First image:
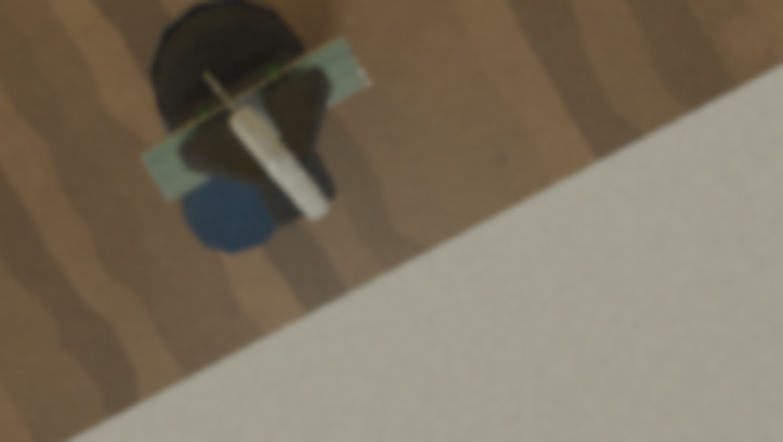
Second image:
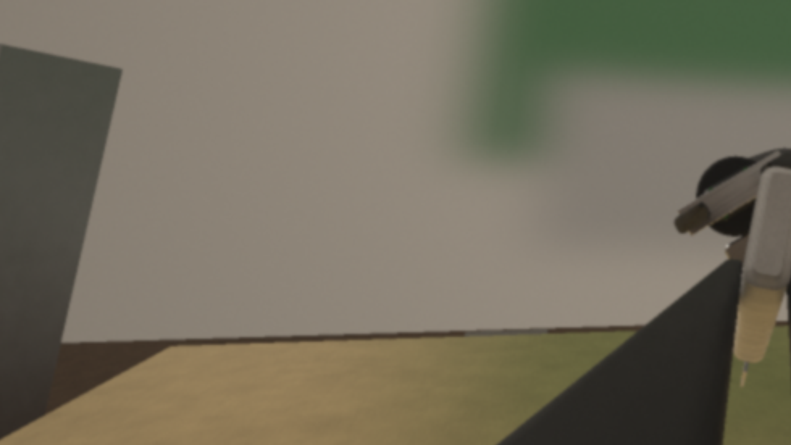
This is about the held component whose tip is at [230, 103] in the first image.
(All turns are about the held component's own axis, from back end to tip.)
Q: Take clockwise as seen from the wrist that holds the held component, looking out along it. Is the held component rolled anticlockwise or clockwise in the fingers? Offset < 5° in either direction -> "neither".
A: Clockwise

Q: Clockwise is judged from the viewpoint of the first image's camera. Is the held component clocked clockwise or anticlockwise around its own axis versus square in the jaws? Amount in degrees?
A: 9° anticlockwise

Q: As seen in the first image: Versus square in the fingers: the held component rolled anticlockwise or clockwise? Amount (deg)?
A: 9° anticlockwise

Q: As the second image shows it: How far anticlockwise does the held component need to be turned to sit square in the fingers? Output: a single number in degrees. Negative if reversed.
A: 9
